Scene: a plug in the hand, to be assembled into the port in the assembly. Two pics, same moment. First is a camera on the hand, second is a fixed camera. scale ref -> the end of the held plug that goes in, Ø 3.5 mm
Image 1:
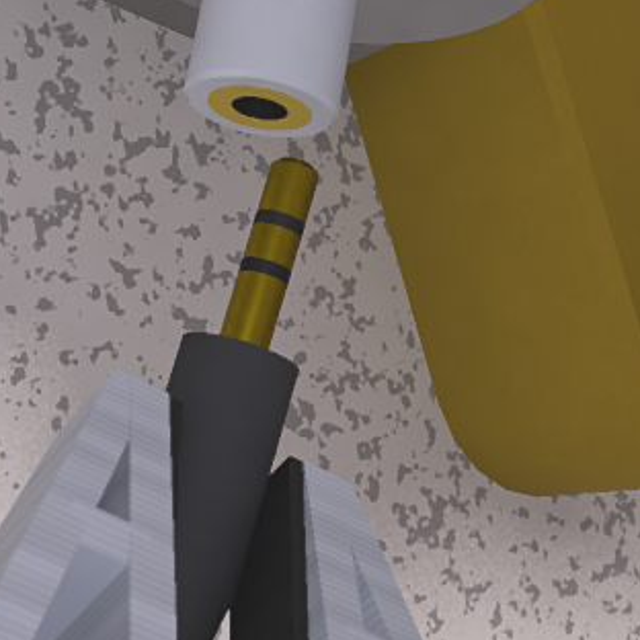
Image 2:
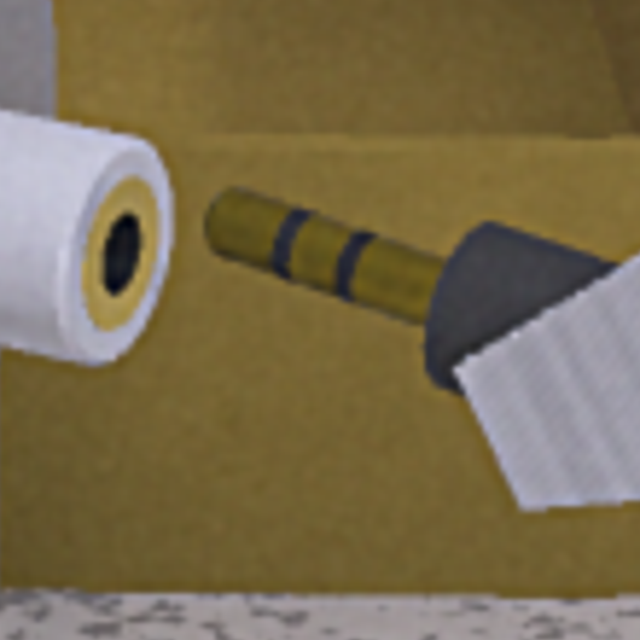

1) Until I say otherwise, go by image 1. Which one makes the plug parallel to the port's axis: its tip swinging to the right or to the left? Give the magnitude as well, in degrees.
6 degrees left
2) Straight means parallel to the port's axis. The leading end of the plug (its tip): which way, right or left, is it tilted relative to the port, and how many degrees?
Right, 6°
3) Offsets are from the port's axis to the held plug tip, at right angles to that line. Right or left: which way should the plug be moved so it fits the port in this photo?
left
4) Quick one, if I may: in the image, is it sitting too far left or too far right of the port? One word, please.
right
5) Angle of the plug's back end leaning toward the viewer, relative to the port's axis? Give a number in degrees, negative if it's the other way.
-2
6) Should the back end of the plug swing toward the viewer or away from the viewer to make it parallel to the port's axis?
toward
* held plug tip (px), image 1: x=297, y=164
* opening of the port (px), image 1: x=259, y=108
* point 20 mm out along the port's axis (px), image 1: x=208, y=381
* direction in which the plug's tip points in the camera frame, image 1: [0.28, -0.90, 0.34]
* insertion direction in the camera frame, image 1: [0.17, -0.91, 0.38]
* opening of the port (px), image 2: x=120, y=253
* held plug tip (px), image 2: x=217, y=217
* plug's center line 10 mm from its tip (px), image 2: x=395, y=279
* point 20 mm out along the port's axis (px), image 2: x=498, y=335
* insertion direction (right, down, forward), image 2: [-0.86, -0.13, 0.49]
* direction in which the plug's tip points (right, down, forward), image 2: [-0.81, -0.23, 0.53]
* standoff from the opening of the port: 3.7 mm
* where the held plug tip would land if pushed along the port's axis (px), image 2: x=149, y=202
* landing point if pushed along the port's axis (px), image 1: x=305, y=116
